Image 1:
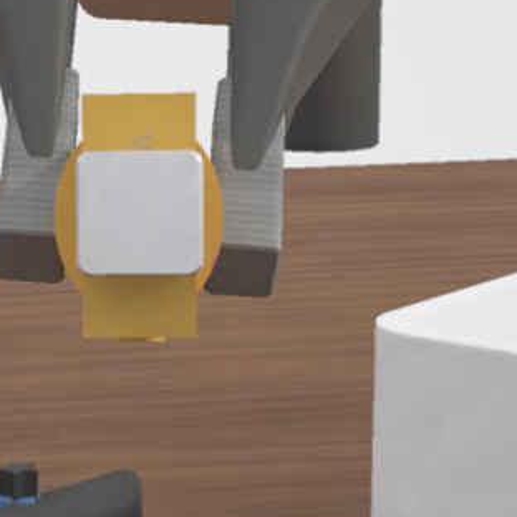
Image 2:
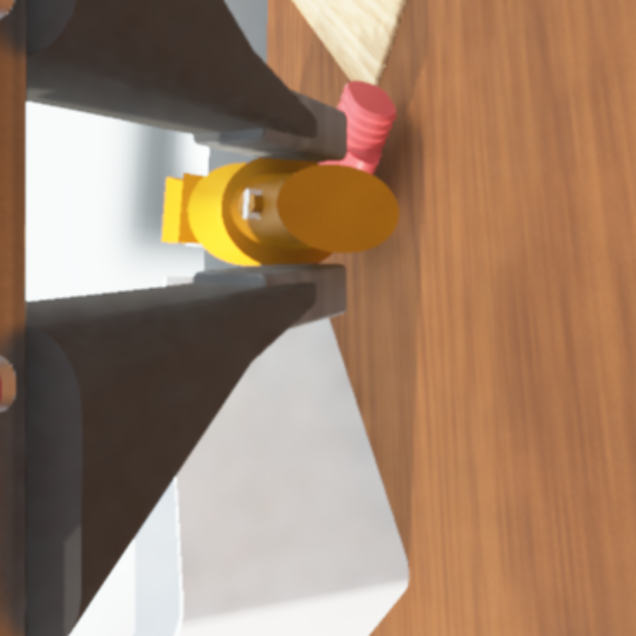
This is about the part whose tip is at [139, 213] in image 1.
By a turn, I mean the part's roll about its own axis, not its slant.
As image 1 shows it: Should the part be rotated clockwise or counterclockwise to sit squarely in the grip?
clockwise
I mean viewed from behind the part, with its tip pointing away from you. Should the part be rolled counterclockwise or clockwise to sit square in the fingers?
counterclockwise
